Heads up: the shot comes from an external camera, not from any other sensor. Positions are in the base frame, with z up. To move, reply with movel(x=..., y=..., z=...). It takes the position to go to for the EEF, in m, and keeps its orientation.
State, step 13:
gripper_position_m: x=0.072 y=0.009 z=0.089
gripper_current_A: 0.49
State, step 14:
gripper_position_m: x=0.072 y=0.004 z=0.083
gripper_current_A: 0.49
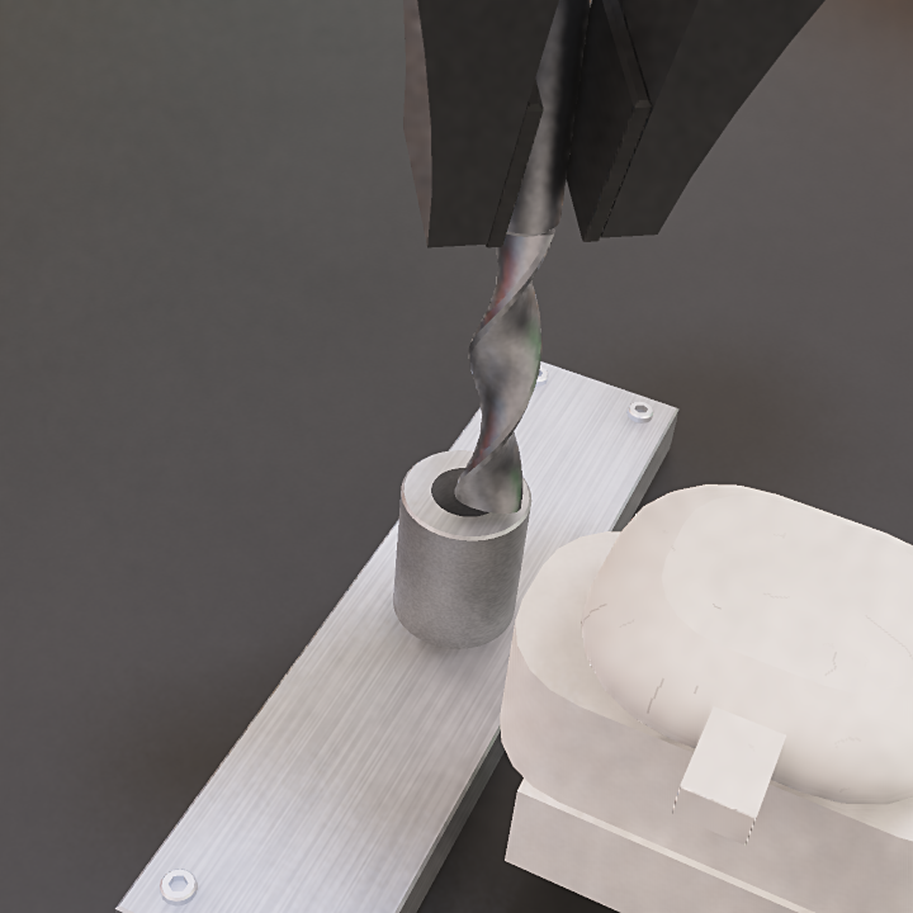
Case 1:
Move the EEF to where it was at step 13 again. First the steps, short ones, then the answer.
Now at x=0.072 y=0.004 z=0.083
Move by x=0.000 y=0.005 z=0.006
x: 0.072 + 0.000 = 0.072
y: 0.004 + 0.005 = 0.009
z: 0.083 + 0.006 = 0.089
So: movel(x=0.072, y=0.009, z=0.089)

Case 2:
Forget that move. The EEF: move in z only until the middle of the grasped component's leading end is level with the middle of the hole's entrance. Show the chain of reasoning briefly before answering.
Now at x=0.072 y=0.004 z=0.083
Move by x=0.000 y=0.000 z=-0.002
x: 0.072 + 0.000 = 0.072
y: 0.004 + 0.000 = 0.004
z: 0.083 - 0.002 = 0.081
So: movel(x=0.072, y=0.004, z=0.081)
